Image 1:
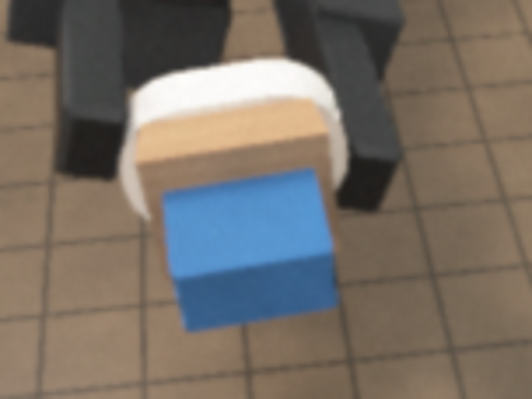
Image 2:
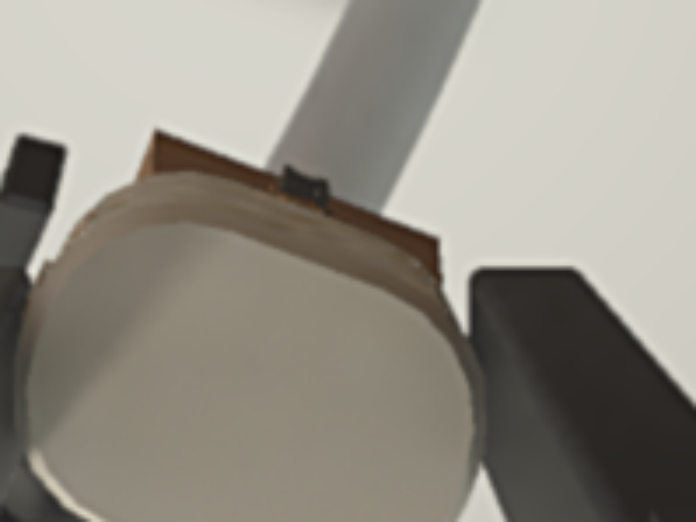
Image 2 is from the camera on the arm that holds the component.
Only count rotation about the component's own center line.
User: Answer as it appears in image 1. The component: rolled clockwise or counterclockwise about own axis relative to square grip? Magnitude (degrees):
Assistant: Counterclockwise, 21°
